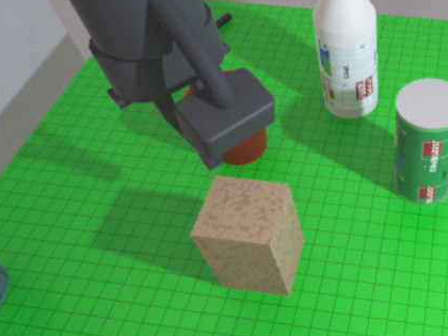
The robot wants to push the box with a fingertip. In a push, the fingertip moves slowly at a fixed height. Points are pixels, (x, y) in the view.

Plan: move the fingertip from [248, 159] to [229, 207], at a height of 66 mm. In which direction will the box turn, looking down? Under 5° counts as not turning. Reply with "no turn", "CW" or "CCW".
CCW
